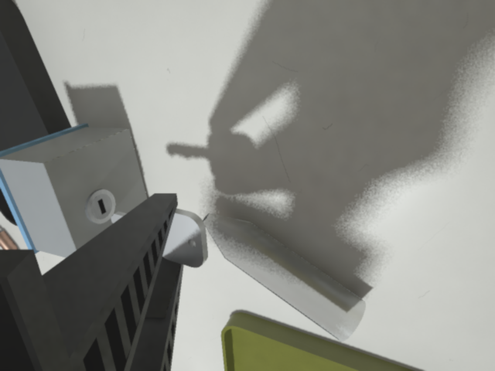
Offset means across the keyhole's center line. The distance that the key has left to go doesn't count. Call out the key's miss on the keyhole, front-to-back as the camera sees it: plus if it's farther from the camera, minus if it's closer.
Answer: -11 mm
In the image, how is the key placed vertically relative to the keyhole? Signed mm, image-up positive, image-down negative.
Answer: -5 mm
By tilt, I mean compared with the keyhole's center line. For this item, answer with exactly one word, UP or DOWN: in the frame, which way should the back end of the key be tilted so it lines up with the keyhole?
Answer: UP
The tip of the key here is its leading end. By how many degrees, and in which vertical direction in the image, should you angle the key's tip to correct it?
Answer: 4° down
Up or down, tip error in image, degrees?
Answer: Up 4°
